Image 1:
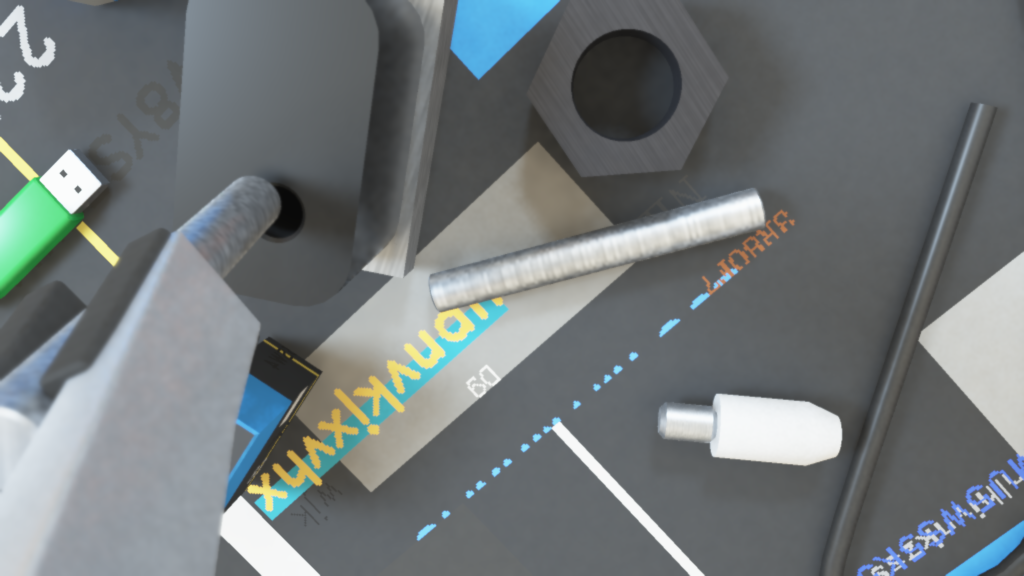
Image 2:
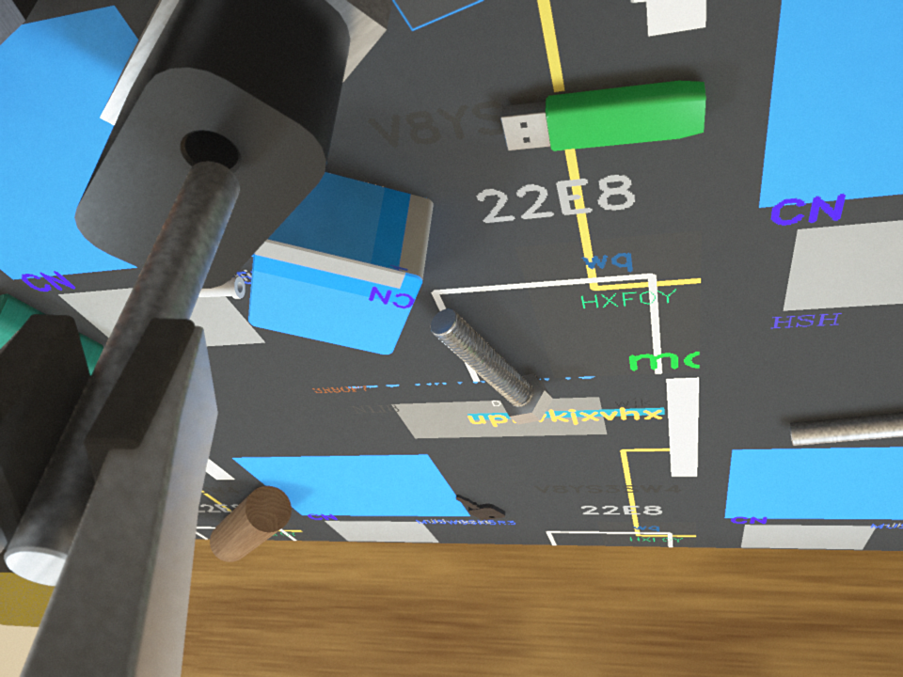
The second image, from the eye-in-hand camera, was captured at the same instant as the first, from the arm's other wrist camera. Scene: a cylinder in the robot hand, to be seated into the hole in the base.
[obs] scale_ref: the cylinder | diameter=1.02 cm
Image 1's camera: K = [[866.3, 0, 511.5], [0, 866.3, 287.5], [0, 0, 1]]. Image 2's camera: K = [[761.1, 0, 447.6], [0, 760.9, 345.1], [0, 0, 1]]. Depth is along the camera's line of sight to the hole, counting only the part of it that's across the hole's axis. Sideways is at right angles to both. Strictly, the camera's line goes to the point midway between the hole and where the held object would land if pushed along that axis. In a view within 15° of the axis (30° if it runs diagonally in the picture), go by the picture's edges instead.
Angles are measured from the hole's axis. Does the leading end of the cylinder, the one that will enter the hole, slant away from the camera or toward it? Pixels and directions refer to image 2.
away
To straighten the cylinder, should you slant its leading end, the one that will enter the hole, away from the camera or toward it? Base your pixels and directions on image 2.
toward
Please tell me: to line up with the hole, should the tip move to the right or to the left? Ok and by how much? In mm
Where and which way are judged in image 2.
left, 2.3 mm
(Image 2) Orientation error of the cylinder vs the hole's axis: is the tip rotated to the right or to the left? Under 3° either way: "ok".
right
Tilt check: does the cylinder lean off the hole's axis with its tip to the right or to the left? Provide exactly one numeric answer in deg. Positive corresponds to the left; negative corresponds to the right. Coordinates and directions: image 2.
-4
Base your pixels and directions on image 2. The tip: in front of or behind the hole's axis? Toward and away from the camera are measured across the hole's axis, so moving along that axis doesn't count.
behind
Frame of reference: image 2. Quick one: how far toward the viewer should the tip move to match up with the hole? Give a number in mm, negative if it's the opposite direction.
3.1
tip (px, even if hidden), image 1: (254, 201)
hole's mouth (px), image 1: (275, 213)
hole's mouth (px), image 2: (210, 153)
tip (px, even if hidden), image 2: (214, 181)
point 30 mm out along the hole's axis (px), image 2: (172, 269)
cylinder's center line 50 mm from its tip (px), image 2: (132, 371)
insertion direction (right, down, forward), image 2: [0.05, -0.82, 0.57]
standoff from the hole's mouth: 3.9 mm
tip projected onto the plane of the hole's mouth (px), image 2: (218, 168)
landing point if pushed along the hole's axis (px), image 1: (262, 197)
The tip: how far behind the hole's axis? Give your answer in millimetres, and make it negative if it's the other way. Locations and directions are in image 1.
0.8
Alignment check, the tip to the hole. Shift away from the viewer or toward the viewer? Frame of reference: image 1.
toward
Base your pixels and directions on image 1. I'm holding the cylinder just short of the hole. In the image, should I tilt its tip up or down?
Down
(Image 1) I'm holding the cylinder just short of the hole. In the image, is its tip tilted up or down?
Up
